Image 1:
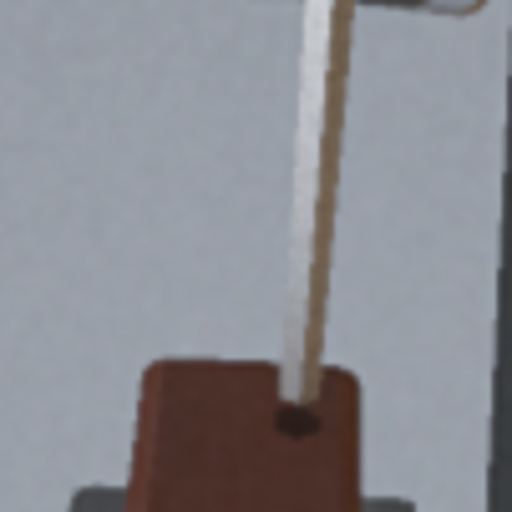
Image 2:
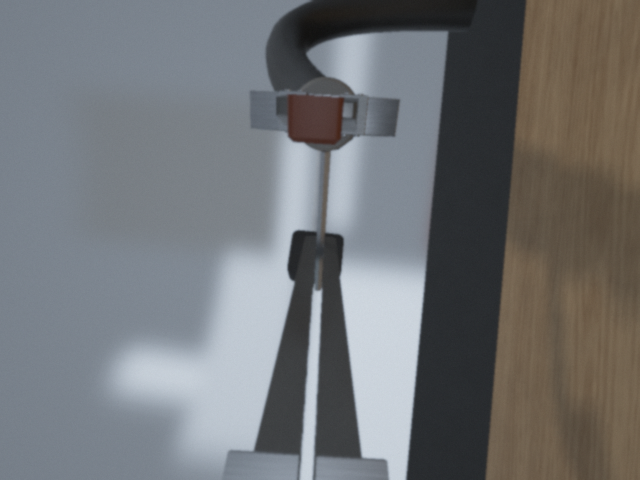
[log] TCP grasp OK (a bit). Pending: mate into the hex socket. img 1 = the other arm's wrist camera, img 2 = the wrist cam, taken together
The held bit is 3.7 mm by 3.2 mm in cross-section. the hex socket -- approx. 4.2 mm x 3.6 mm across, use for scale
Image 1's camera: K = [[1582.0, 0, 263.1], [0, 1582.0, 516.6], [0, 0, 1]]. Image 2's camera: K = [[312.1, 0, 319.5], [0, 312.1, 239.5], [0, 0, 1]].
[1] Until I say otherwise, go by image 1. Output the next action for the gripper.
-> It's lined up and straight, so slide it straight in.
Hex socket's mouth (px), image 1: [297, 420]
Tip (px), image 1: [299, 391]
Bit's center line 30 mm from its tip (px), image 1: [324, 77]
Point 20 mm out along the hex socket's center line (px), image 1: [310, 232]
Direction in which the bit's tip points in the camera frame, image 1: [-0.04, 0.66, 0.75]
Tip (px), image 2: [324, 151]
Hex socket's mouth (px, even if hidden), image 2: [325, 141]
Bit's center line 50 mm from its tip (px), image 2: [319, 263]
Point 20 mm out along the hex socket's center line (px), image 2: [322, 192]
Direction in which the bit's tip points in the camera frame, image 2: [0.05, -0.91, -0.41]
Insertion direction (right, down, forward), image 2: [0.05, -0.91, -0.41]
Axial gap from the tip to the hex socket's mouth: 3.5 mm
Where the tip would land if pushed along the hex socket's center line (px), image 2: [325, 141]
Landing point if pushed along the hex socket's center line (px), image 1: [297, 420]
